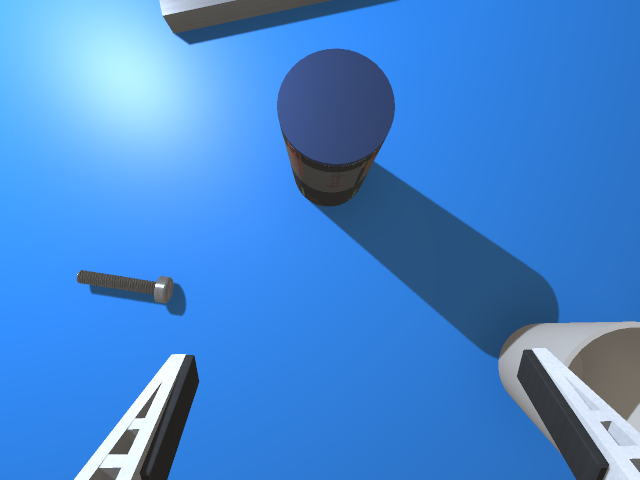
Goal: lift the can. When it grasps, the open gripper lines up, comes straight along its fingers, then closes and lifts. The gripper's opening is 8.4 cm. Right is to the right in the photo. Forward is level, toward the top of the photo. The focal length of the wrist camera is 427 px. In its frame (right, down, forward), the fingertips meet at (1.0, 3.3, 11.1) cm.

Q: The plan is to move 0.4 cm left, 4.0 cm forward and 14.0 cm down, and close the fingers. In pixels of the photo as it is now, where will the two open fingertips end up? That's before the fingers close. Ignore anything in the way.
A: (258, 243) and (399, 241)

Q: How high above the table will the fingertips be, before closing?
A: 6.8 cm

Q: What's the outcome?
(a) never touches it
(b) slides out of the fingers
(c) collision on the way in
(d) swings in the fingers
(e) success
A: a

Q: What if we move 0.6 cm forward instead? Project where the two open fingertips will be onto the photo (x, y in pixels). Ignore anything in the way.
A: (197, 345) and (518, 340)

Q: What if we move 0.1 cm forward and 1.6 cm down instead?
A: (213, 352) and (493, 348)

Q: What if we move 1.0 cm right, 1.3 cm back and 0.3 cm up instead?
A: (232, 423) and (567, 417)

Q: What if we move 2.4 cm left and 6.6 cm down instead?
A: (185, 330) and (387, 327)

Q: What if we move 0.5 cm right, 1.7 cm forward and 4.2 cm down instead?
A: (245, 291) and (477, 287)

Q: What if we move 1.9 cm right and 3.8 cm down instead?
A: (281, 342) and (521, 338)

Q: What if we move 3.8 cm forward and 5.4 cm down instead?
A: (238, 236) and (451, 233)

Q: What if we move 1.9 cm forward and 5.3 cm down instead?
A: (237, 285) and (454, 282)
